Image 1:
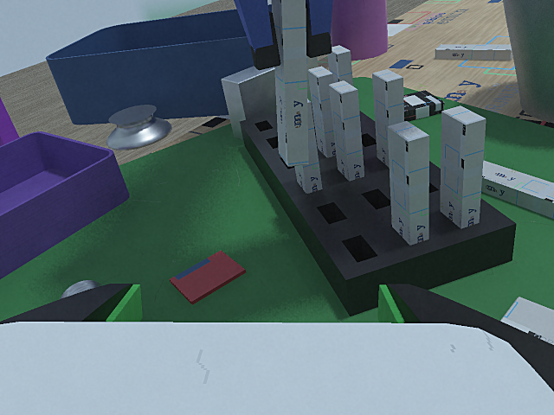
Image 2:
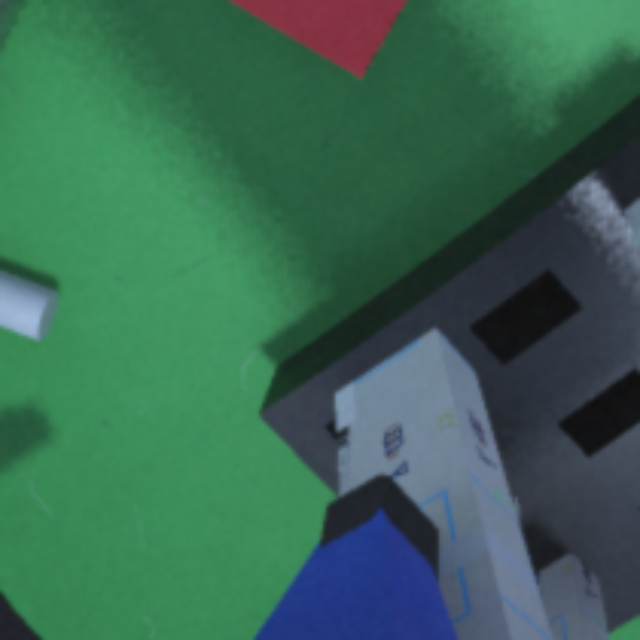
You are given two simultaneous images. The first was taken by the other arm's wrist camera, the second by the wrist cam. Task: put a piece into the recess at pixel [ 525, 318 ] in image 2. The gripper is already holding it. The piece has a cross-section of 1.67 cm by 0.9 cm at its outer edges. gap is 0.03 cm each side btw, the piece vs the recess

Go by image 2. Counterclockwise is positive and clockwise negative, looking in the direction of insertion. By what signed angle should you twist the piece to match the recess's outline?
+3°
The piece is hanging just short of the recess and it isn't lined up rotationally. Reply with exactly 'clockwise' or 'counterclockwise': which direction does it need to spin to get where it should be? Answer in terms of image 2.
counterclockwise
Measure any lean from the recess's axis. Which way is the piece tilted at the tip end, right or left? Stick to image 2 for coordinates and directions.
Left
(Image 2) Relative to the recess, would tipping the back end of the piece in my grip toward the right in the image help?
No
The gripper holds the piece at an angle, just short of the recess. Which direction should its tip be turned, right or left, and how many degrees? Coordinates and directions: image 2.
Right, 7 degrees
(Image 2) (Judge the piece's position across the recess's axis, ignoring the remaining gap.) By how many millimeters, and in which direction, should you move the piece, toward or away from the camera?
7.8 mm away from the camera
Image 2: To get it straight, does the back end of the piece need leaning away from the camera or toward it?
Toward the camera
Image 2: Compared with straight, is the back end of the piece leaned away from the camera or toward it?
Away from the camera
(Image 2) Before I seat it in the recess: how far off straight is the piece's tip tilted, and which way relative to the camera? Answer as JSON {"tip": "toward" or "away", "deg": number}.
{"tip": "toward", "deg": 4}
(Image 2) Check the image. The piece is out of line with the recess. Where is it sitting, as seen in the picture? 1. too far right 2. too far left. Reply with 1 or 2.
2
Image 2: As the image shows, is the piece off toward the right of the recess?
No
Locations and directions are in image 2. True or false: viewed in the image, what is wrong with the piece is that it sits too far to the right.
False
